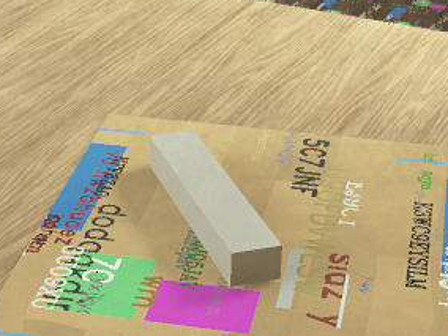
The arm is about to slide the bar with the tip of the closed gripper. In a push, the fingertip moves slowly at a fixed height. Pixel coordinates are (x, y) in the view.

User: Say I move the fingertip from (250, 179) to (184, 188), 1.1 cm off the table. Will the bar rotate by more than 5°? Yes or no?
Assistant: Yes
